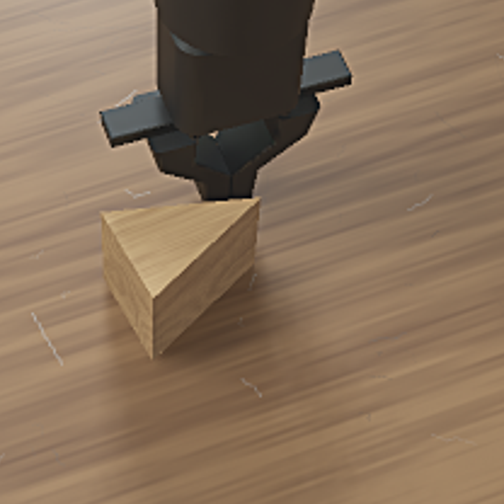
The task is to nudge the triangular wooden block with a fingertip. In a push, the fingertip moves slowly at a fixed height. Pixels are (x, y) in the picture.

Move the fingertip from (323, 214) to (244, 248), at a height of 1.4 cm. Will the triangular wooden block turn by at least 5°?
No.
